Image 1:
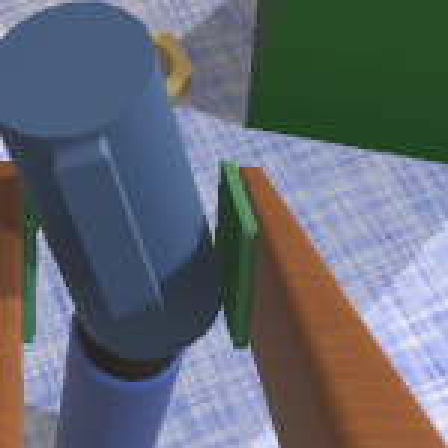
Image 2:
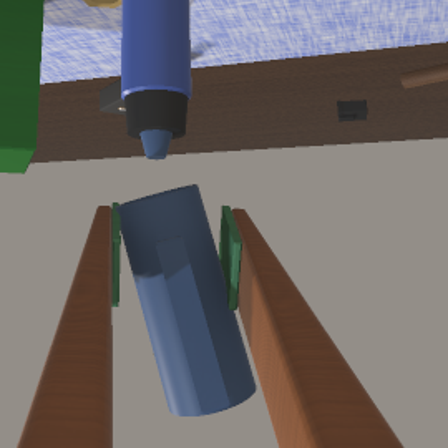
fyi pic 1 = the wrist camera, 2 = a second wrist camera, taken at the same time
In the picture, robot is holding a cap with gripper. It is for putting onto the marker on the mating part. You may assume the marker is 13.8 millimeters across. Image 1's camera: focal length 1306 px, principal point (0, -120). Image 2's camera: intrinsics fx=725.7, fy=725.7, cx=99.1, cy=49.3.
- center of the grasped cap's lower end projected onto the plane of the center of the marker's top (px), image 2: (155, 153)

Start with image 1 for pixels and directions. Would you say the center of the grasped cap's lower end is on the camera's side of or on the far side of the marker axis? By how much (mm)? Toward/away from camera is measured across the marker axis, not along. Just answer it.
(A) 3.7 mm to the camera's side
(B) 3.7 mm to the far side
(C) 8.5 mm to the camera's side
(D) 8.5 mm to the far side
A
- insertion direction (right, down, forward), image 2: [0.02, -0.94, 0.35]
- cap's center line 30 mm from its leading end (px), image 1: (89, 127)
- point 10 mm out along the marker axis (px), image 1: (146, 254)
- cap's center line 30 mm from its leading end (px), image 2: (198, 347)
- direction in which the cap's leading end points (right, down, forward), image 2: [-0.26, -0.95, 0.17]
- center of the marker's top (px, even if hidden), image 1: (138, 288)
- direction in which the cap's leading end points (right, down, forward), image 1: [0.27, 0.75, 0.61]
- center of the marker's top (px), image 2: (156, 157)

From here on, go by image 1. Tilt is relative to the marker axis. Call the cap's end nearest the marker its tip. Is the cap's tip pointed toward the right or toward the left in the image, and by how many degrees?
Toward the right, 19°
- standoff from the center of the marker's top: 8.5 mm
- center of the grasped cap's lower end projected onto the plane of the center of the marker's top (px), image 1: (143, 320)
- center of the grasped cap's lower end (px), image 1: (150, 291)
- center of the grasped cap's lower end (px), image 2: (155, 195)
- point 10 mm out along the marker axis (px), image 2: (156, 205)

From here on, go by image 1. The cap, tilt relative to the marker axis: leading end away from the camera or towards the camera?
towards

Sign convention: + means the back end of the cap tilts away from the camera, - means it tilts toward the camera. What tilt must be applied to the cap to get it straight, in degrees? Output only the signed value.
-6

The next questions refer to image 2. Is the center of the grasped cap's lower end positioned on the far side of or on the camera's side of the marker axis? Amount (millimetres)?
camera's side, 4.0 mm

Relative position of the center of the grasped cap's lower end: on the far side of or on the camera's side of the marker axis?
camera's side
